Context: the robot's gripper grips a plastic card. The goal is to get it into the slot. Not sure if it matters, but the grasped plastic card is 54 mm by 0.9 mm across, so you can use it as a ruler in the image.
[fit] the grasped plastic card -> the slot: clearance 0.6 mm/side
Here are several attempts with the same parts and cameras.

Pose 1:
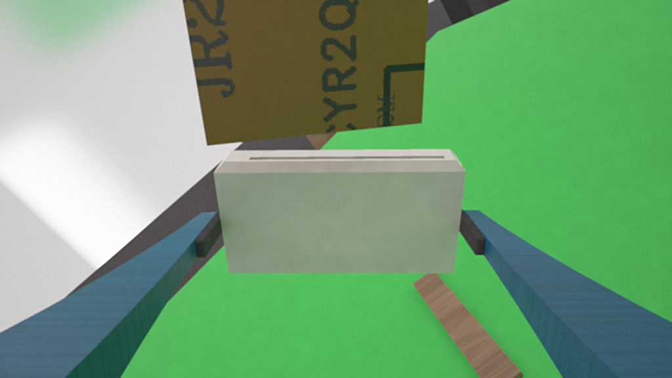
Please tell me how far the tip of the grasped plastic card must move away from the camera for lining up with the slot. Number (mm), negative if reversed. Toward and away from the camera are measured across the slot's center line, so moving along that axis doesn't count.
+11.8
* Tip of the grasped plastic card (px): [319, 133]
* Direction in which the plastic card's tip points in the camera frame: [0.03, 0.90, 0.43]

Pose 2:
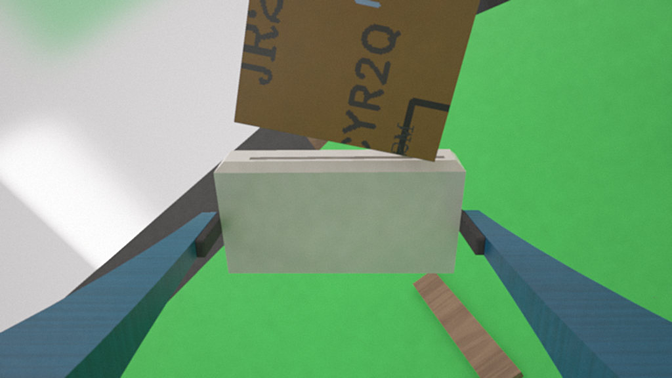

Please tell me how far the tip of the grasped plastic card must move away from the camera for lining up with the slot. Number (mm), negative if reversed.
+5.8
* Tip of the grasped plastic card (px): [335, 142]
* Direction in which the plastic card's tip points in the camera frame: [-0.20, 0.93, 0.31]

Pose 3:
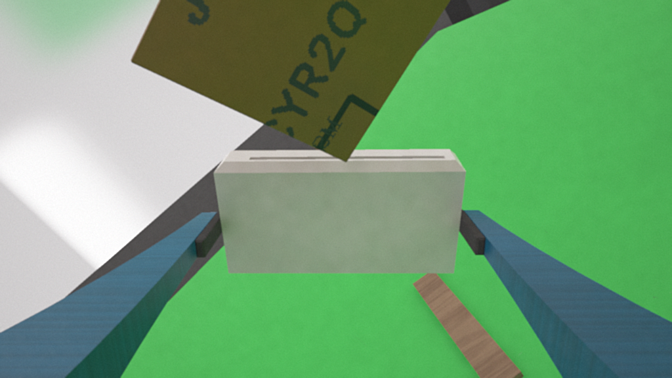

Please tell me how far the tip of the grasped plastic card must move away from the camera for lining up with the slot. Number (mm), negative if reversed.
+23.2
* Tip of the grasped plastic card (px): [257, 121]
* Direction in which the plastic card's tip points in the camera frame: [-0.53, 0.82, 0.22]

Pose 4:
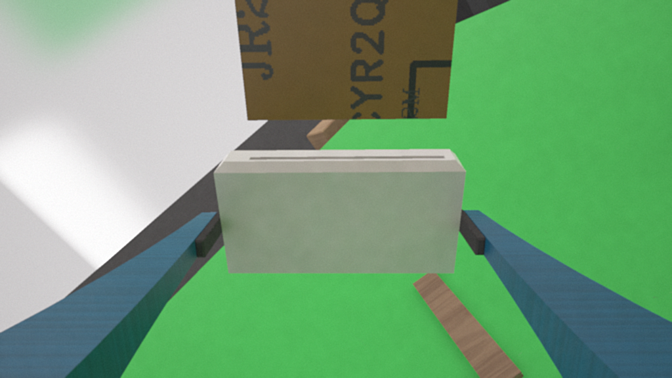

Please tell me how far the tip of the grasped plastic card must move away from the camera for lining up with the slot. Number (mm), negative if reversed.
0.0
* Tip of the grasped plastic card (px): [346, 119]
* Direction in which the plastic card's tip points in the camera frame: [0.02, 0.90, 0.43]

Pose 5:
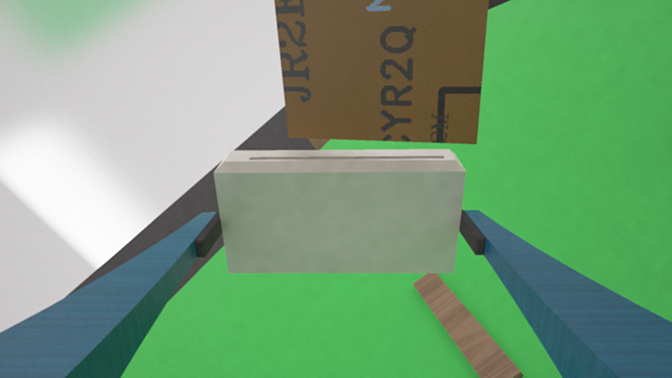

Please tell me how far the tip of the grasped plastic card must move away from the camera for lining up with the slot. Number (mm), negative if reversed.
-3.3
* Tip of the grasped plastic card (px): [377, 140]
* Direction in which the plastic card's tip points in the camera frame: [0.05, 0.91, 0.41]

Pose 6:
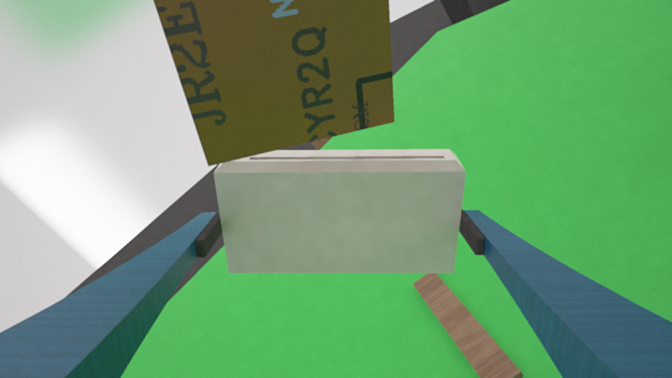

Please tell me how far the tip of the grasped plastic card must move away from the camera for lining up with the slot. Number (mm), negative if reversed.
-1.5
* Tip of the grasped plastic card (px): [304, 143]
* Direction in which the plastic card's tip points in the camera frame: [0.12, 0.82, 0.56]

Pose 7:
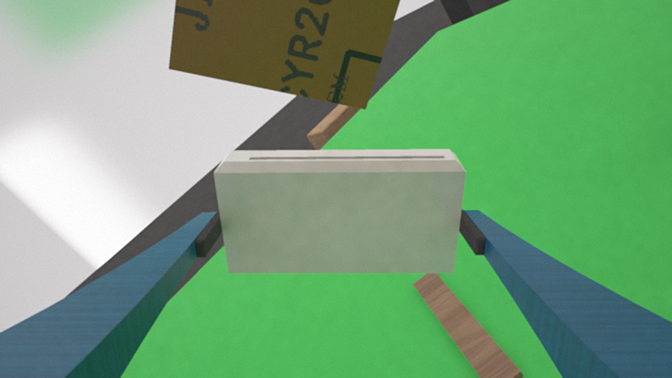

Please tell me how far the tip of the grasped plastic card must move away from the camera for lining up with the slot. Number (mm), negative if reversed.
-4.4
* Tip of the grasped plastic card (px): [274, 90]
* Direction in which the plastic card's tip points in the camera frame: [-0.27, 0.86, 0.44]

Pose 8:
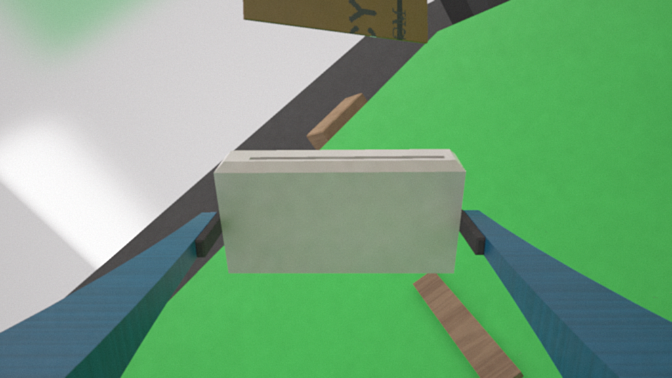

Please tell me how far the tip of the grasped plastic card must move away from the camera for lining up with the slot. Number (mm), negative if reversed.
-6.7
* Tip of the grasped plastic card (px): [344, 32]
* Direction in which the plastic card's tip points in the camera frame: [0.01, 1.00, 0.06]
